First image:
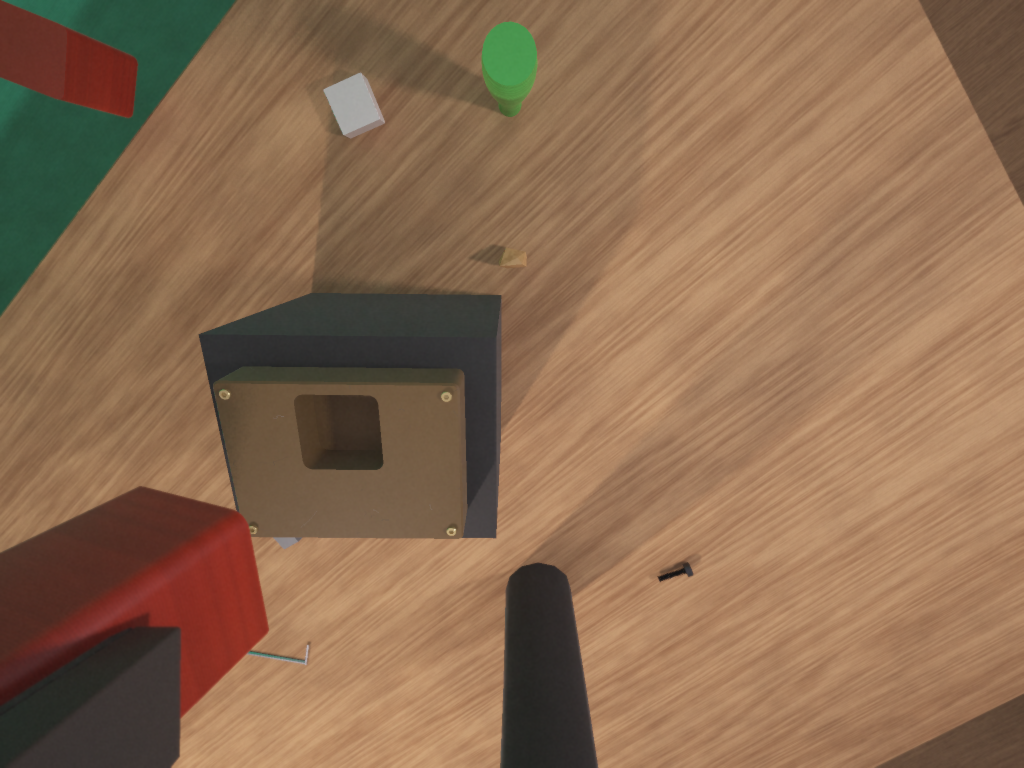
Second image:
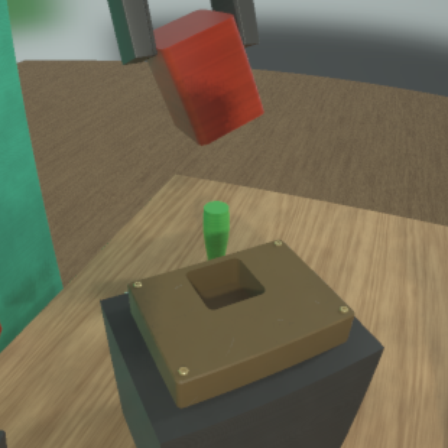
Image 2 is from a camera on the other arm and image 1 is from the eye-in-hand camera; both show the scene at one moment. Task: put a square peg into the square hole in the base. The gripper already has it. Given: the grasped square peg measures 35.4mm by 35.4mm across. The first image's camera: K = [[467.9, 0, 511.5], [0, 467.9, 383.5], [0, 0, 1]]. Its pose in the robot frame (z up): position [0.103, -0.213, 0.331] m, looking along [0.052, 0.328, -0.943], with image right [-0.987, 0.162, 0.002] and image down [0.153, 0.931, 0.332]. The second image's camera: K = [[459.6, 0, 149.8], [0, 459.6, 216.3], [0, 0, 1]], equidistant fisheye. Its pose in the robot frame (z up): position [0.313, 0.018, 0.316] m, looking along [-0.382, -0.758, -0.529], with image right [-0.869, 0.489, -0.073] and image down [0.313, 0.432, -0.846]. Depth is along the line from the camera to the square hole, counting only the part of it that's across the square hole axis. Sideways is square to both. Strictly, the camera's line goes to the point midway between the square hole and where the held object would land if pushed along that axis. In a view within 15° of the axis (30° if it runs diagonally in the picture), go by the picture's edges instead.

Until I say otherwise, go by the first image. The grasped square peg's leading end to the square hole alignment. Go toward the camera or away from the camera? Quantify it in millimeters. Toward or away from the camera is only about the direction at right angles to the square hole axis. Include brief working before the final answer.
The first image: leading end at (201, 561), square hole at (339, 433)
The second image: leading end at (217, 117), square hole at (224, 282)
Let g be the gap along the axis, d the offset away from the first image's camera, and s the offset to the right in the first image
s ≈ -6.7 mm
In the first image it looks 42.2 mm out along the axis: 0.53 g + 0.85 d + 0.02 s = 42.2
In the second image it looks 77.4 mm out along the axis: 0.76 g - 0.63 d - 0.15 s = 77.4
Solving: g = 93.5 mm, d = -8.5 mm
Final answer: Away, 8.5 mm
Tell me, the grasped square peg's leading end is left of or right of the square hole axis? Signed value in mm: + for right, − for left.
-6.7
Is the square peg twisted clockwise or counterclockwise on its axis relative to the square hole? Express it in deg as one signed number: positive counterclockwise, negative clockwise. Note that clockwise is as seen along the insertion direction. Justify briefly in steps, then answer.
Across its leading end, its midline runs from (185, 497) to (215, 619)
Matched to the square hole, that would run from (185, 497) to (215, 619)
So it's rolled about 0°
Final answer: 0
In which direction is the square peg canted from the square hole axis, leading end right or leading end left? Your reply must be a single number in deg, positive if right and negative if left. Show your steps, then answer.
Leading end at (201, 561)
30 mm back along its center line: (49, 667)
If it were straight, that would be at (96, 677)
The difference has a component of 45.0 px left
At about 5.97 px/mm, that's 45.0 / 5.97 = 7.5 mm
Its tail end leans asin(7.5 / 30) = 14° that way, so its leading end points right
Final answer: +14
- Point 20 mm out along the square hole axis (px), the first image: (322, 455)
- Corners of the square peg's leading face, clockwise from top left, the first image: (131, 483), (246, 512), (271, 639), (164, 601)
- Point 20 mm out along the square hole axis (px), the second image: (225, 254)
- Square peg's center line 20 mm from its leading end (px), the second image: (204, 81)
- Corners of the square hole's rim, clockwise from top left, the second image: (183, 272), (237, 256), (268, 292), (209, 311)
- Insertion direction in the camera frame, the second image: [0.07, 0.85, 0.53]
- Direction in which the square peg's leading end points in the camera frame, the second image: [0.38, 0.73, 0.57]
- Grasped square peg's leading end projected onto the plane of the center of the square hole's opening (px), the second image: (217, 271)
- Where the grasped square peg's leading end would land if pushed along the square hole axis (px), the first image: (337, 410)
